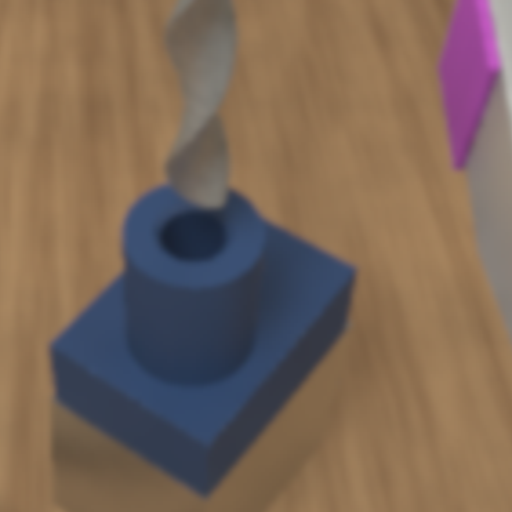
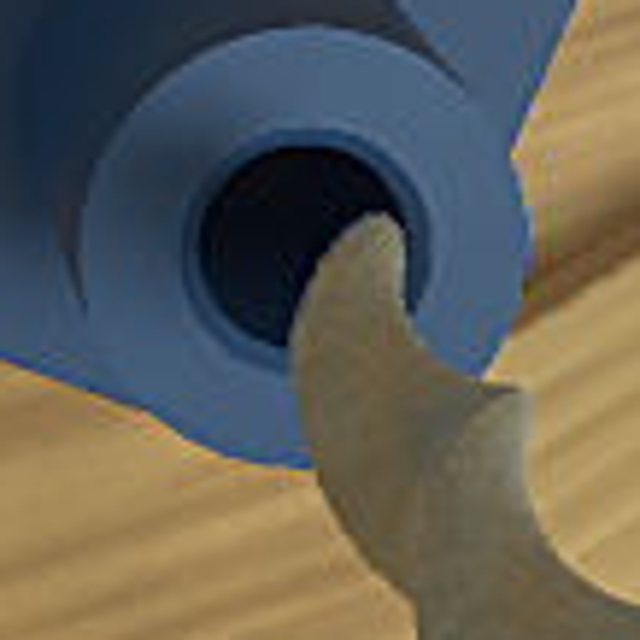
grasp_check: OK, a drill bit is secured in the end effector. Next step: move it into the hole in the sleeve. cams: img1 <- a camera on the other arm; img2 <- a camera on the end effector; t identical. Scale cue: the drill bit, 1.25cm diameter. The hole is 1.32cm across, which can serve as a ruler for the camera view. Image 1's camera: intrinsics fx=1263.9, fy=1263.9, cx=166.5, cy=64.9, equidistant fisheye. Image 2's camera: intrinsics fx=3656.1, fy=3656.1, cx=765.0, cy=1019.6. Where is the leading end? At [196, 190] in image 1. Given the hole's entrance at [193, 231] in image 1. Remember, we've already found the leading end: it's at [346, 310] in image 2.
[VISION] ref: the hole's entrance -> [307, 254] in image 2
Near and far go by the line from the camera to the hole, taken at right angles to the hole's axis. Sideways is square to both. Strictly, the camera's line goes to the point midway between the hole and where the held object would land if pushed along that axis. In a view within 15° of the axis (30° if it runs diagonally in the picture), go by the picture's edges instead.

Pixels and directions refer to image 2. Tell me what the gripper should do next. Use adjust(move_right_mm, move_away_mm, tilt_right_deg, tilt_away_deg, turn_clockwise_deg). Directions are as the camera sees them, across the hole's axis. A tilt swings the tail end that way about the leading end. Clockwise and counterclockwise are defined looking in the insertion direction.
adjust(-0.3, 0.2, 0, 0, 0)

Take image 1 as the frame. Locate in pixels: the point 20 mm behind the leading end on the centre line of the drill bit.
[198, 114]

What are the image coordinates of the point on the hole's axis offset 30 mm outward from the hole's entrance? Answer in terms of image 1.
[196, 121]

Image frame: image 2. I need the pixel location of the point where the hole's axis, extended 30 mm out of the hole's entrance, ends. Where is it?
[405, 419]

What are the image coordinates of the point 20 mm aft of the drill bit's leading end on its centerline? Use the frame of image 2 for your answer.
[415, 426]

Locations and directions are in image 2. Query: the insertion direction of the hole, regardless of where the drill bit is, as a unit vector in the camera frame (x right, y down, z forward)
[-0.28, -0.48, 0.83]

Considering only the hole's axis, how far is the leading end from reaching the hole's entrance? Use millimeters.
12.0 mm

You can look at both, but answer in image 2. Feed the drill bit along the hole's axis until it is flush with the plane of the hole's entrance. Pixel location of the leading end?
[309, 249]

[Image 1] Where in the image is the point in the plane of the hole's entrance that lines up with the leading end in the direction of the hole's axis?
[195, 232]

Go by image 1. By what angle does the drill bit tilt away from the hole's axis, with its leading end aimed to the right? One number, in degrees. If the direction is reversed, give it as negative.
0
